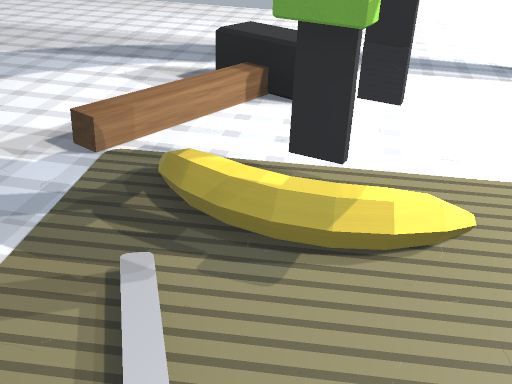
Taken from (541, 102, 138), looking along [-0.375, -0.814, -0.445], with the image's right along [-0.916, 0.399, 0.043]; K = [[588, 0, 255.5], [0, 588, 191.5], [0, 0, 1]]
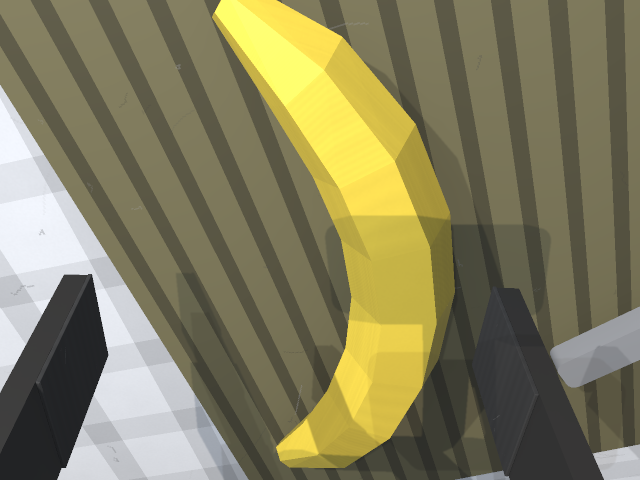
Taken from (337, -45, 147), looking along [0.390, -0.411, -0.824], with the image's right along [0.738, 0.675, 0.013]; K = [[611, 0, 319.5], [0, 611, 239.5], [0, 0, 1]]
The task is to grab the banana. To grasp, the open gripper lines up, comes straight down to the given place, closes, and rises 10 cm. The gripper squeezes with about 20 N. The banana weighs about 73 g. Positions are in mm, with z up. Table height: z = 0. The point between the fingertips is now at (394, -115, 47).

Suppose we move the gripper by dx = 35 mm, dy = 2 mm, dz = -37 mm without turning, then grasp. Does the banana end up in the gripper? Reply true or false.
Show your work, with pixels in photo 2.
Open fingertips: (250, 286) and (535, 295)
Their height above the table: 10 mm
Way in: clear.
The fingers overlap it by 15 mm from their tips.
Width at the pads: 31 mm
Once gripped, the pads press on it about 5° from head-on.
Weight: about 73 g
Center of mass: (368, 293), 10 mm horizontally from the middle of where it's gripped
The pads can hold that.
Answer: true
